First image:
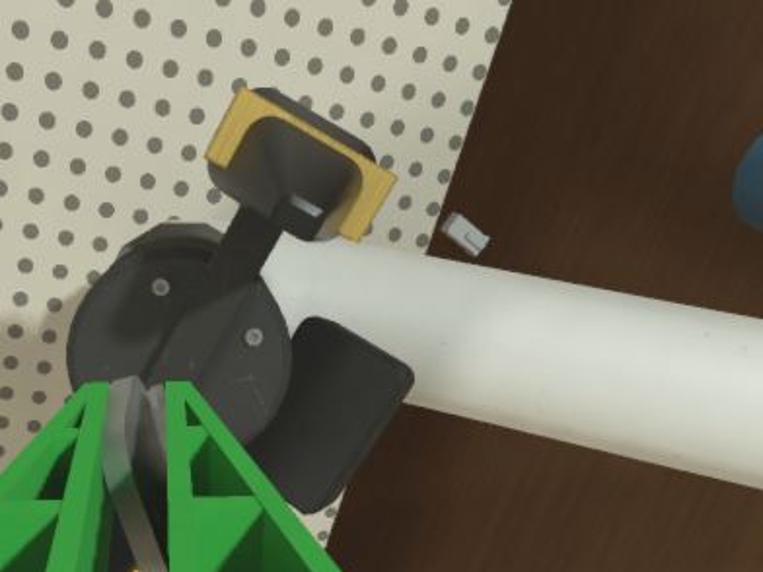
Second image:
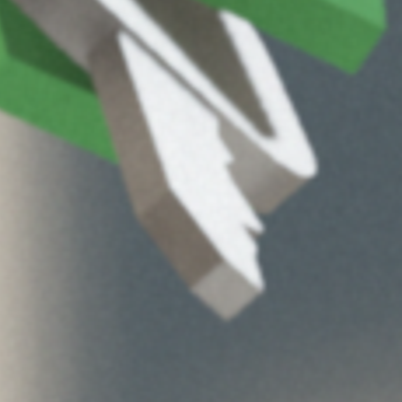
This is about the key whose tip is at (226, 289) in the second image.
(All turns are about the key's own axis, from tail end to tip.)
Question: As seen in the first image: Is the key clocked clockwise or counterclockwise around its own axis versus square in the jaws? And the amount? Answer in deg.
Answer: 16.2 deg counterclockwise
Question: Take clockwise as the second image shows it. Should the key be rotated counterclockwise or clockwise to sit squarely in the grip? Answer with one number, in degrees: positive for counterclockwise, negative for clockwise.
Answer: +16.2
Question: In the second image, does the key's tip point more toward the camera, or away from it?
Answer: toward
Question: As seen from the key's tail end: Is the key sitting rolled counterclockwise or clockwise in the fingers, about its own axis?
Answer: counterclockwise
